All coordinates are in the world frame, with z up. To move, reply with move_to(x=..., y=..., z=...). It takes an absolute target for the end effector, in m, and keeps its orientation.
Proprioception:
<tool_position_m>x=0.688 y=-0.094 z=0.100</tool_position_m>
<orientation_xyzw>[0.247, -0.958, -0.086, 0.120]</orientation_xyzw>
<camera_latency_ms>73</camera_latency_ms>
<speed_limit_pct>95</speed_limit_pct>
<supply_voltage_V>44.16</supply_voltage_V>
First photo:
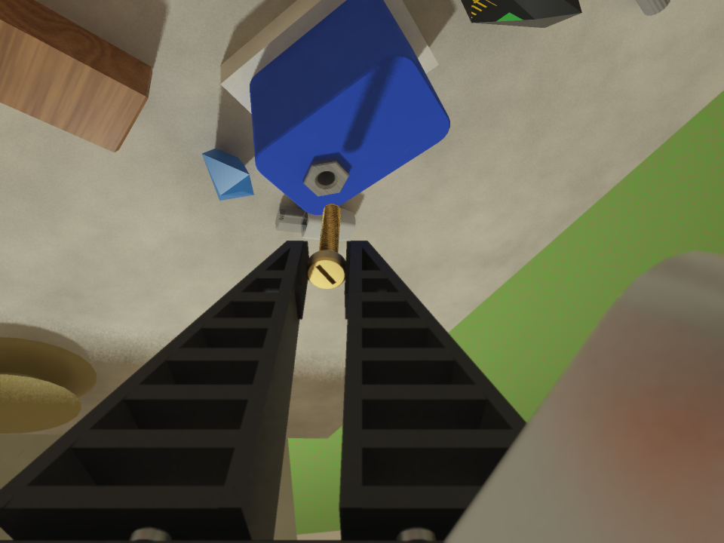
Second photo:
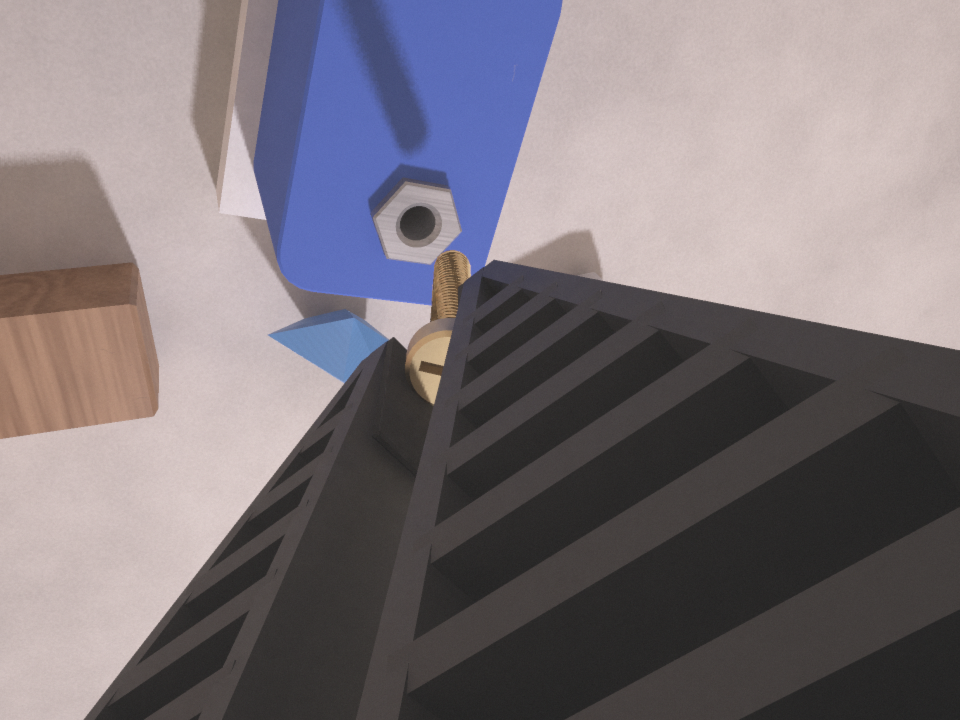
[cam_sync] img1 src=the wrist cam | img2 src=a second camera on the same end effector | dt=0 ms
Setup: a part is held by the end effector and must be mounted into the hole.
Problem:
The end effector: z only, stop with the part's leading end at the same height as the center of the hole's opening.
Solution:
move_to(x=0.688, y=-0.094, z=0.089)
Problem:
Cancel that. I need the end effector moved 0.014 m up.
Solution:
move_to(x=0.688, y=-0.094, z=0.114)
